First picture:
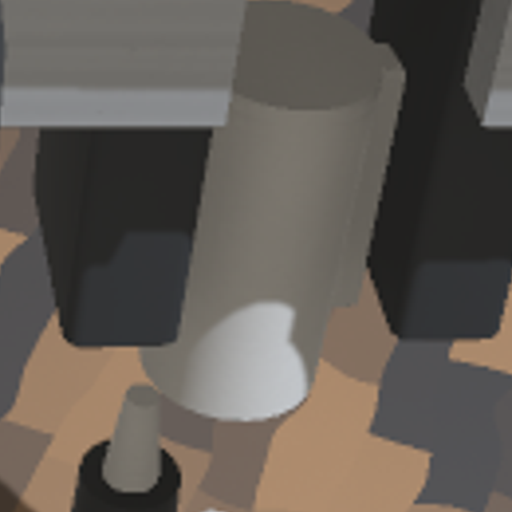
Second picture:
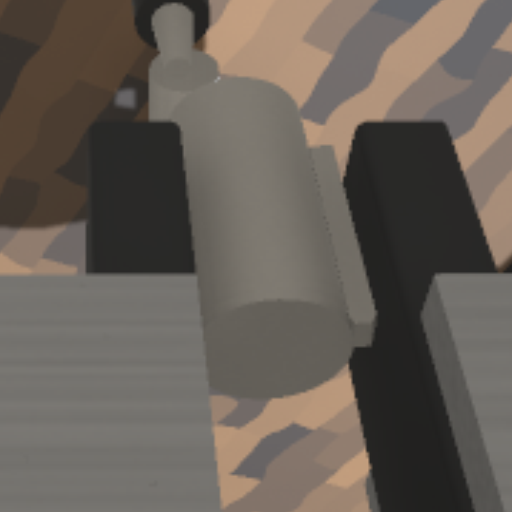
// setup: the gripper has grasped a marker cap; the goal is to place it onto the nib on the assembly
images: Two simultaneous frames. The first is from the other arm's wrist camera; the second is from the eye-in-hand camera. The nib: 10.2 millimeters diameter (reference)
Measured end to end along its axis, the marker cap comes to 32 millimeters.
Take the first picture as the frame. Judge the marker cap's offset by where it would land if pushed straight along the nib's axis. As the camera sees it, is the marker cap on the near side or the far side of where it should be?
the near side

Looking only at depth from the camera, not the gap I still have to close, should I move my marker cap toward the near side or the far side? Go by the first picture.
Toward the far side.

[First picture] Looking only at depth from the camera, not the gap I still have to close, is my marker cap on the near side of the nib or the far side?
It's on the near side.

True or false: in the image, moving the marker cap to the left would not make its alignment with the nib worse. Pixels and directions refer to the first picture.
True

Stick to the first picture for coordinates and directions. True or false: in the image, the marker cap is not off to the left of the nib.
True

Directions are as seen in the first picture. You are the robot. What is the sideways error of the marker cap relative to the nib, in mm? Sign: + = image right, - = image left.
+7 mm
